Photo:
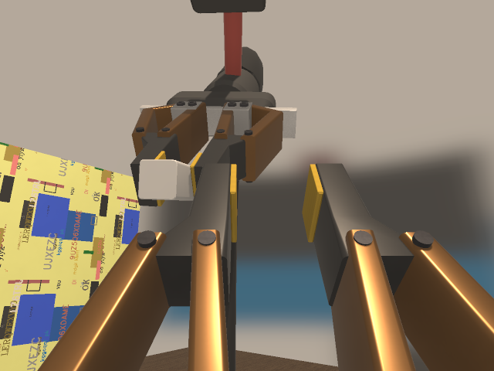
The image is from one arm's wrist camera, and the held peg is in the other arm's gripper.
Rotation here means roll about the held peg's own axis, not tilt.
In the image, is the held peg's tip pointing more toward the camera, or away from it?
Toward
